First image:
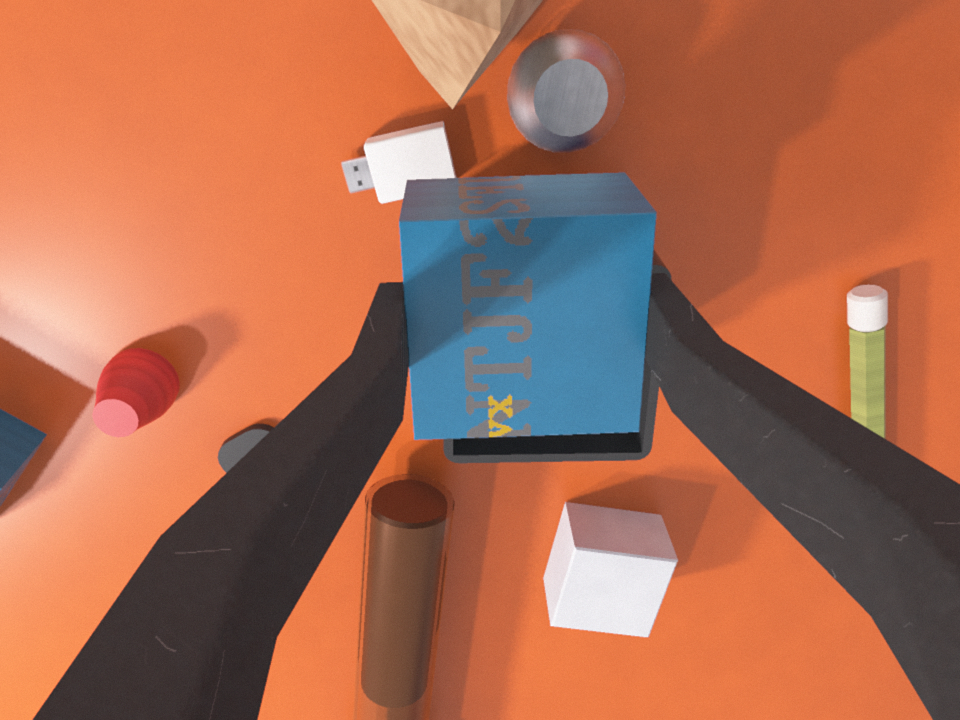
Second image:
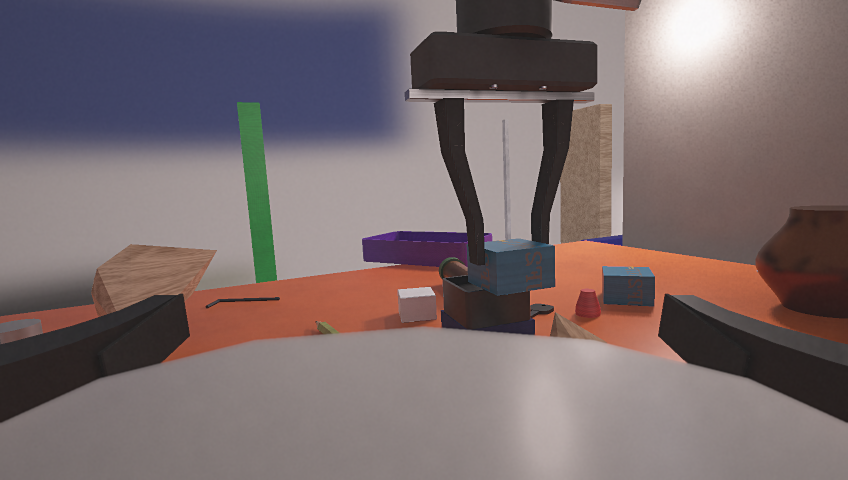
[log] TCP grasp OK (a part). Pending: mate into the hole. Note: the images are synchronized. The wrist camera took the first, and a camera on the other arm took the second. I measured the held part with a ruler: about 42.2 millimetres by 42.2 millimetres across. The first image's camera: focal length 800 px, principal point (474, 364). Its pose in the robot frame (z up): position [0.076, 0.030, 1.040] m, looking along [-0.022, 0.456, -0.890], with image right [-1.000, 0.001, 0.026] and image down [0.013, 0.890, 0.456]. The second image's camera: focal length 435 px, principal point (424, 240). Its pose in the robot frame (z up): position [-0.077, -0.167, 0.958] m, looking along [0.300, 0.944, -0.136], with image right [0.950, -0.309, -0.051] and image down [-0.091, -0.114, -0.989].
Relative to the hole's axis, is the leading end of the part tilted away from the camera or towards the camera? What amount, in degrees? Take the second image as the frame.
0°
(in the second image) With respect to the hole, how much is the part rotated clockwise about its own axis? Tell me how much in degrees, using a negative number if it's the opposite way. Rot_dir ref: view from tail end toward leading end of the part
-1
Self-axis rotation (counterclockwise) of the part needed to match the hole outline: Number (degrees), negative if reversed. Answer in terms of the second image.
-1
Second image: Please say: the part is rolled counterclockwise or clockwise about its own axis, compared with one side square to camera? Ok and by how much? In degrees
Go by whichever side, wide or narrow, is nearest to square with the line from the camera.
Counterclockwise, 30°
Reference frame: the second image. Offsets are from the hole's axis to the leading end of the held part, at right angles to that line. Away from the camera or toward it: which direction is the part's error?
Toward the camera.
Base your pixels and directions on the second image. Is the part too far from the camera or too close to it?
Too close to the camera, by 15.7 mm.
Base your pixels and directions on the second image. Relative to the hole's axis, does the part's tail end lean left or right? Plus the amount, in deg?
0°
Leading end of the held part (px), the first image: (516, 278)
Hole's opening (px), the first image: (551, 370)
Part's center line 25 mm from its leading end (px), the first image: (526, 328)
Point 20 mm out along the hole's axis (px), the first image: (563, 417)
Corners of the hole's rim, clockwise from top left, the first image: (450, 277), (662, 274), (642, 452), (453, 455)
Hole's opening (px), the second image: (484, 280)
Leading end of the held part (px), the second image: (509, 284)
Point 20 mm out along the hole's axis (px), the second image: (483, 253)
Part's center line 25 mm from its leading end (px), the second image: (508, 248)
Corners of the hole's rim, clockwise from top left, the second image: (444, 278), (497, 271), (527, 283), (468, 291)
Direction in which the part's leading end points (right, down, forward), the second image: [0.05, 0.99, 0.14]
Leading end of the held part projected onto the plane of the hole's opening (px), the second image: (509, 285)
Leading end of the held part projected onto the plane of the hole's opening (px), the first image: (515, 276)
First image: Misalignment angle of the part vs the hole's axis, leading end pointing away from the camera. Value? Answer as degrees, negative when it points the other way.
0
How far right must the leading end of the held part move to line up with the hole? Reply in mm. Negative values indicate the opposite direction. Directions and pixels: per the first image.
+3.1
